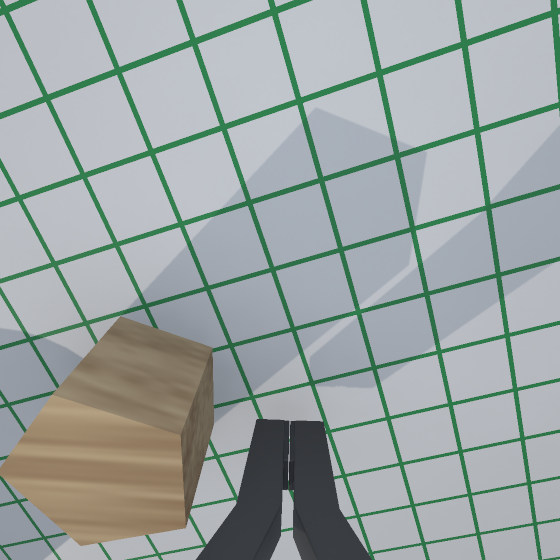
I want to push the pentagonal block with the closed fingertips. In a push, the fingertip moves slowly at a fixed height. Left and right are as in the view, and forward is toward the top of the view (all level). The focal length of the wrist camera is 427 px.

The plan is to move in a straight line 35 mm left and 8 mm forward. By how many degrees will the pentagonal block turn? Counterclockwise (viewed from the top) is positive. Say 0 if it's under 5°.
0
